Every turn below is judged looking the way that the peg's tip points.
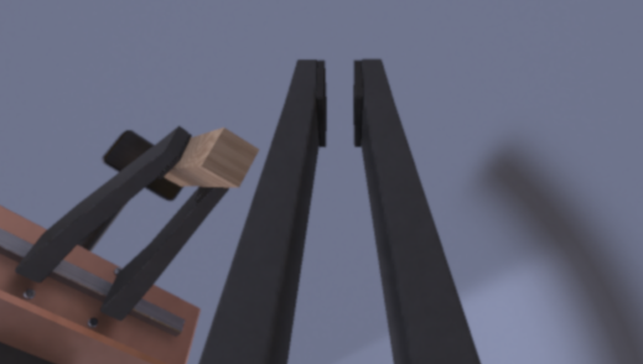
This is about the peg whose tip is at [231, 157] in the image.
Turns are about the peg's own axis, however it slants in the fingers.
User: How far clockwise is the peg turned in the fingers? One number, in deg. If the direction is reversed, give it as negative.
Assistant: 4.2
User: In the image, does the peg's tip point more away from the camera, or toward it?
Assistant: Toward
